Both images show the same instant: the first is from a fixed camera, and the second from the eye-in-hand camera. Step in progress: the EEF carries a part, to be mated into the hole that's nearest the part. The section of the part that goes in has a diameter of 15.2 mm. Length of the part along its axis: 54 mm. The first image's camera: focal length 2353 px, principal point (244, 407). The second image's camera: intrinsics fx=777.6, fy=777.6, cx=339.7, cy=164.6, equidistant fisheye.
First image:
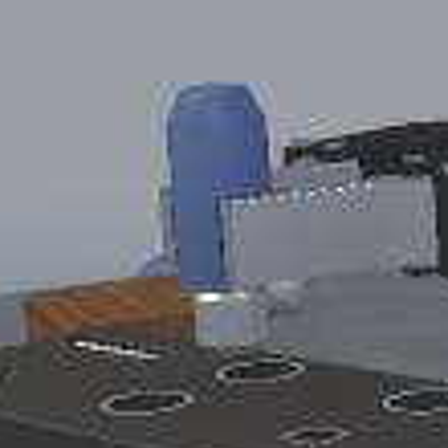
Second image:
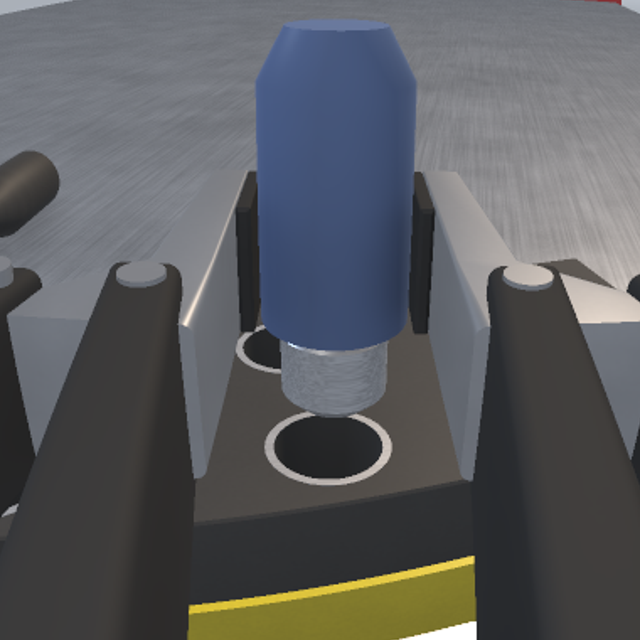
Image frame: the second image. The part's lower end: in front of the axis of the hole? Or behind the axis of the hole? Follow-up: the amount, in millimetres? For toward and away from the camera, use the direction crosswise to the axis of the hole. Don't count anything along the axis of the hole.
5 mm behind
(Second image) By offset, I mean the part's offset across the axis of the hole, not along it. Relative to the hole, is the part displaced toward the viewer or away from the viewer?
Away from the viewer
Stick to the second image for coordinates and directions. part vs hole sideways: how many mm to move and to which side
1 mm, left
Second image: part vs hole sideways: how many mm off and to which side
1 mm, right
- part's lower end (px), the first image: (234, 349)
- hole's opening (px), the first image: (260, 371)
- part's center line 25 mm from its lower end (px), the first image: (224, 229)
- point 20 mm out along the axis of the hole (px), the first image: (252, 276)
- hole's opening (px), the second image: (328, 445)
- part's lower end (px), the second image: (333, 397)
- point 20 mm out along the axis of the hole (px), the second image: (328, 326)
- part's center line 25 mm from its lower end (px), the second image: (334, 241)
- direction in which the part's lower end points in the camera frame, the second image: [-0.01, 0.96, 0.29]
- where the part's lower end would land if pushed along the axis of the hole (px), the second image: (333, 426)
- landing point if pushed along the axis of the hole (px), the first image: (237, 374)
